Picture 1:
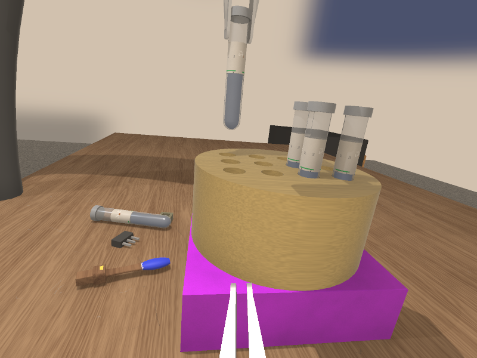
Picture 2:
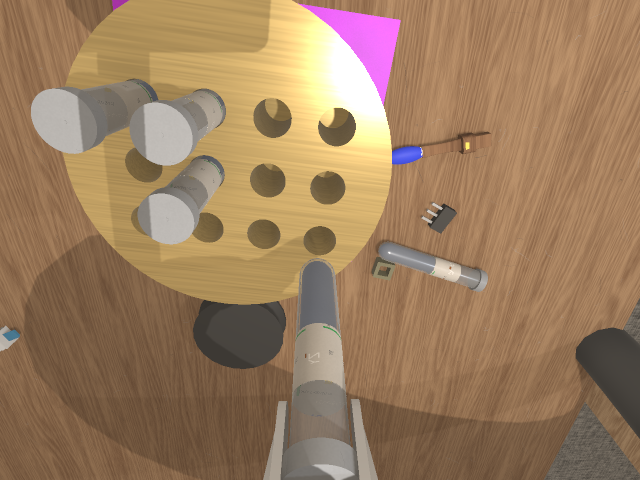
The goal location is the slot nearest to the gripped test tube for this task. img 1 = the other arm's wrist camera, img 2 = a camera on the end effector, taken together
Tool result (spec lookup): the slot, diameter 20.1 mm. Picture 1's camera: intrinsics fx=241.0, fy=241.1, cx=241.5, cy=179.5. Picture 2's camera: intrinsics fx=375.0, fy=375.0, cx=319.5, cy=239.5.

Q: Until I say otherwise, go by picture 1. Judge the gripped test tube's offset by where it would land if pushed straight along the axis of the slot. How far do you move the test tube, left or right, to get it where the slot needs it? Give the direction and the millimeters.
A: 1.3 mm left
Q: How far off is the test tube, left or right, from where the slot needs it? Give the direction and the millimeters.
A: 1.3 mm right
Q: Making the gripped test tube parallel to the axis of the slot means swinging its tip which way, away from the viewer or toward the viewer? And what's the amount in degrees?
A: away, 1°
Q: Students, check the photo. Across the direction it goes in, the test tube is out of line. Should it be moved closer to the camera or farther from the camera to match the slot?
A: Closer
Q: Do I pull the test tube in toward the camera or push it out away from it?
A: Pull it in toward the camera, 1.6 mm.
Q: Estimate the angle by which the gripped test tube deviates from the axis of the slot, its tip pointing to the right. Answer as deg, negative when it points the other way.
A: 1
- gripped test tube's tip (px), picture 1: (230, 129)
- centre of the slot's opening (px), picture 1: (227, 154)
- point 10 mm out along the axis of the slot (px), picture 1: (228, 145)
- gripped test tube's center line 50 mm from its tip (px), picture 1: (234, 81)
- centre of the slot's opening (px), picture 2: (319, 241)
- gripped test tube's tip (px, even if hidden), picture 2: (317, 266)
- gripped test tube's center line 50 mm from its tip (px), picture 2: (318, 329)
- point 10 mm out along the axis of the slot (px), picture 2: (319, 248)
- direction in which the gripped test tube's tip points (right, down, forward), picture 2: [-0.01, -0.48, 0.88]
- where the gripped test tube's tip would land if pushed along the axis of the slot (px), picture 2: (317, 242)
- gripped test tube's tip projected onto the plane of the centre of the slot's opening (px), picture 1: (228, 154)
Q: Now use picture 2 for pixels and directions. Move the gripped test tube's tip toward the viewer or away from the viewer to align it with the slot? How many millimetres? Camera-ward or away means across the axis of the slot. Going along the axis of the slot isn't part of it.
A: toward, 1.3 mm
